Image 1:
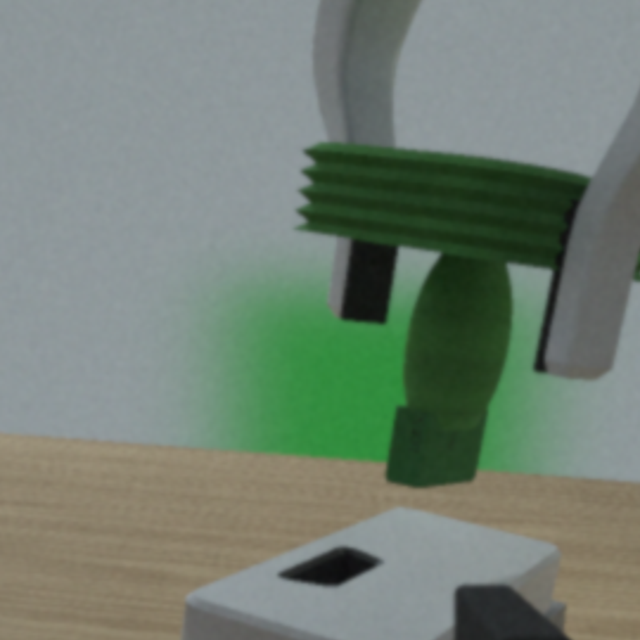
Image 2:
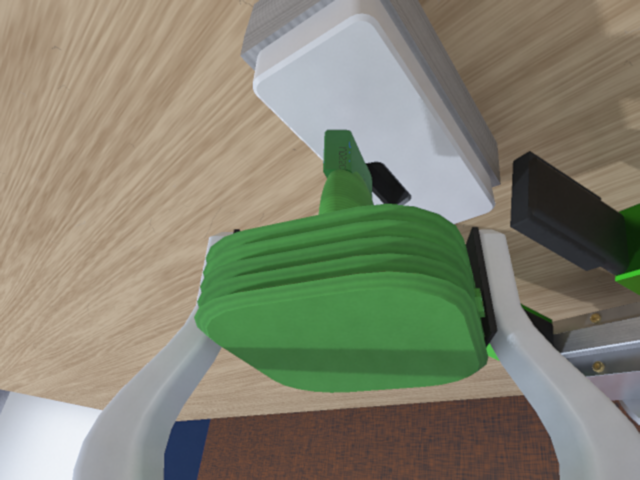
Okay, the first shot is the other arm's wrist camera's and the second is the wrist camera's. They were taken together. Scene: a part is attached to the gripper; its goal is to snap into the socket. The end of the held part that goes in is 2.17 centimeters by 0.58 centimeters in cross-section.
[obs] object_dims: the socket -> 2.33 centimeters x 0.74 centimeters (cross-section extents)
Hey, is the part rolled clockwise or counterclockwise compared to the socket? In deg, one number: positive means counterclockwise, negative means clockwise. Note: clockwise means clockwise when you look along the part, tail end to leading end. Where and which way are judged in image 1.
-14

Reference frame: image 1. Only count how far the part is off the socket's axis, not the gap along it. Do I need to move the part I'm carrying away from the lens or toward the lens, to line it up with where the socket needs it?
I need to move it toward the lens.
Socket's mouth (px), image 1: (335, 566)
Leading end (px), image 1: (433, 481)
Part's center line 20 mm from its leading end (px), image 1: (455, 362)
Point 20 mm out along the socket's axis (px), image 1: (355, 438)
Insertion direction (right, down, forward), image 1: [-0.14, 0.94, 0.30]
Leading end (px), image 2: (350, 156)
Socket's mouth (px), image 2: (384, 185)
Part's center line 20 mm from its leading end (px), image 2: (350, 223)
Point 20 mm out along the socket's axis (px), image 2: (387, 241)
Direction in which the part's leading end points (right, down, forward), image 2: [0.03, -0.84, 0.55]
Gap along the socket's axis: 11.1 mm
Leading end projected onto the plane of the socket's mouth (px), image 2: (350, 125)
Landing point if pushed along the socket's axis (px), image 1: (422, 543)
